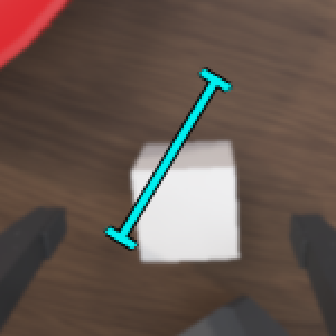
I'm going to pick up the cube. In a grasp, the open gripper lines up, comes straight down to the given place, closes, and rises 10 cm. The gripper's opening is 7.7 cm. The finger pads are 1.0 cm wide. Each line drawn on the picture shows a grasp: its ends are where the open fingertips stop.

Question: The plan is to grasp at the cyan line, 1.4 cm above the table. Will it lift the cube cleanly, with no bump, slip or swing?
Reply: No.
